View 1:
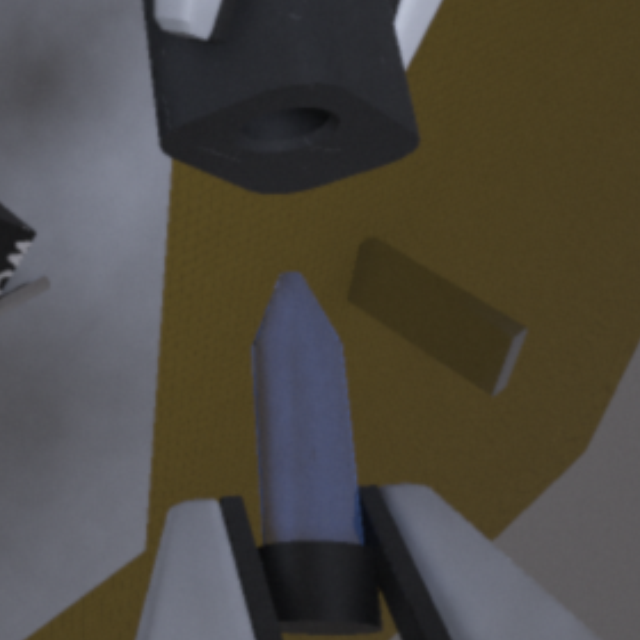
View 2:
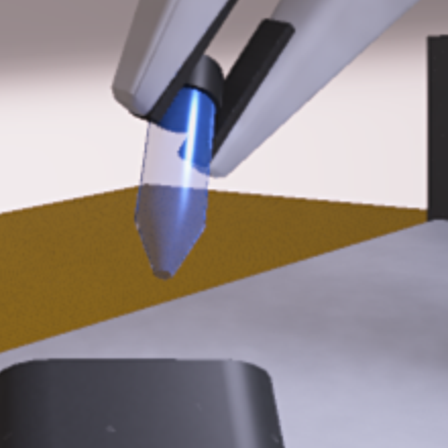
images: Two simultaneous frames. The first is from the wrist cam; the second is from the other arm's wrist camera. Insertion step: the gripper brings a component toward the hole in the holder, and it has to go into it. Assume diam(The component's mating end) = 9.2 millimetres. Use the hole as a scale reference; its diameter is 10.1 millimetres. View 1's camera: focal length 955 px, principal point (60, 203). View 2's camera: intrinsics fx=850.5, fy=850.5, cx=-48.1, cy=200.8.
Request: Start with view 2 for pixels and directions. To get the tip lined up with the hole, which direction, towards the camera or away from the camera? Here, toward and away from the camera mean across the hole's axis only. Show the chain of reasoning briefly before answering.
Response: View 2: tip at (163, 274), hole at (166, 395)
View 1: tip at (290, 276), hole at (286, 131)
Let g be the gap along the axis, d the offset away from view 2's camera, and s the offset to the right in view 2
s ≈ 1.3 mm
In view 2 it looks 15.2 mm out along the axis: 0.92 g - 0.39 d = 15.2
In view 1 it looks -2.1 mm across the axis (right is positive): -0.96 d - 0.27 s = -2.1
Solving: g = 17.3 mm, d = 1.8 mm
So: towards
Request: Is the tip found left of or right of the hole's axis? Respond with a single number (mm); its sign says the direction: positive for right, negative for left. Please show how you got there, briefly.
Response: Tip at (163, 274), hole at (166, 395)
Gap along the axis ≈ 17.3 mm
Pushed straight in, it lands at (178, 401)
Its miss has a component of 11.4 px right
Scale that way ≈ 8.76 px/mm
Offset = 11.4 / 8.76 = 1.3 mm
So: 1.3
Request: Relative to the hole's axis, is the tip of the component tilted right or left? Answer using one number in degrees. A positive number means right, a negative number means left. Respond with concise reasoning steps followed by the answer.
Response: Tip at (163, 274)
30 mm back along its center line: (182, 102)
If it were straight, that would be at (142, 103)
The difference has a component of 40.5 px right
At about 6.9 px/mm, that's 40.5 / 6.9 = 5.9 mm
Its rear end leans asin(5.9 / 30) = 11° that way, so its tip points left
So: -11
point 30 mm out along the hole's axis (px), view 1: (330, 391)
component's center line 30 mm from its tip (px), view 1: (314, 566)
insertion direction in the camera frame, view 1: [-0.07, -0.93, 0.35]
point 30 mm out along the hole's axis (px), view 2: (143, 189)
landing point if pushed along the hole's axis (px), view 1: (267, 131)
